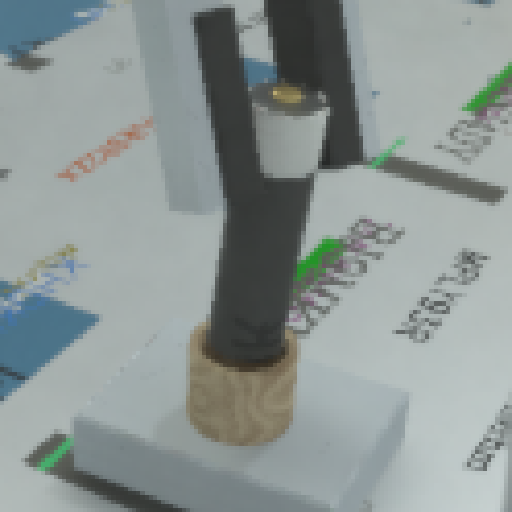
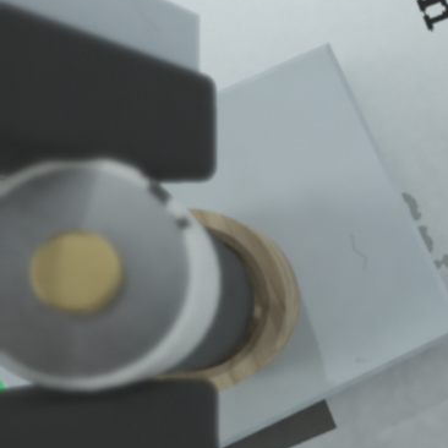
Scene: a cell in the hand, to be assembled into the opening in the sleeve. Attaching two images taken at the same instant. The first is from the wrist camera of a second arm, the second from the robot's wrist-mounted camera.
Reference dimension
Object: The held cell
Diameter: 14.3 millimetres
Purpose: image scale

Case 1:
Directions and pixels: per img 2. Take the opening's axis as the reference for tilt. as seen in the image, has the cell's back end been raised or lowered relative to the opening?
it's been raised.
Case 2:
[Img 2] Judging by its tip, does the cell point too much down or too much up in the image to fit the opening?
down
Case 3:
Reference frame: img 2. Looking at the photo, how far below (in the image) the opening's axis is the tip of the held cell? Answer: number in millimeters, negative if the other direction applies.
0.0
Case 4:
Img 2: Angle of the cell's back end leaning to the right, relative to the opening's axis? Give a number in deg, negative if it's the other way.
4
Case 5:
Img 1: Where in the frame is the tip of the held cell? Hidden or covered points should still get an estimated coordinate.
[244, 340]
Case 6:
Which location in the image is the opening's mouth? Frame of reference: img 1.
[244, 344]
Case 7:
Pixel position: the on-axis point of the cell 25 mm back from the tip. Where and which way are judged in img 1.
[264, 226]
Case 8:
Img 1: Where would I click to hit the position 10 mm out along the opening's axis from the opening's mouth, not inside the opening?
[247, 298]
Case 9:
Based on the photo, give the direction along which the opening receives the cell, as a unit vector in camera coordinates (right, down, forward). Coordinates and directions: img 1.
[-0.07, 0.84, 0.55]
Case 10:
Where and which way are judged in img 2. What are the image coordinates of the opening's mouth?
[189, 302]
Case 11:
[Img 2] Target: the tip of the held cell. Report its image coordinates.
[187, 302]
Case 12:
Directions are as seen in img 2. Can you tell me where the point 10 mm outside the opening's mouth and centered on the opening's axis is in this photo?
[168, 304]
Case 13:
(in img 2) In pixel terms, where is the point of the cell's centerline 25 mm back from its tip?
[148, 291]
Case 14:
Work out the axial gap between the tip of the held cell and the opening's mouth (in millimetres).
0.7
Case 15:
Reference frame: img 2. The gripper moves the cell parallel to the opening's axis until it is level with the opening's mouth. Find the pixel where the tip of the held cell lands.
[188, 302]
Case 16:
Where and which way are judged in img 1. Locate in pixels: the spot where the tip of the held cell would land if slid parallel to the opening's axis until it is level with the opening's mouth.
[244, 344]
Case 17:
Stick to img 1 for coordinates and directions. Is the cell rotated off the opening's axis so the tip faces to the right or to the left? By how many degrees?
5 degrees left
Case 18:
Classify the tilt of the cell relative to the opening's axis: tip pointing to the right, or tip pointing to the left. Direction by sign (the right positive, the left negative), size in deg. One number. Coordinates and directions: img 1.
-5
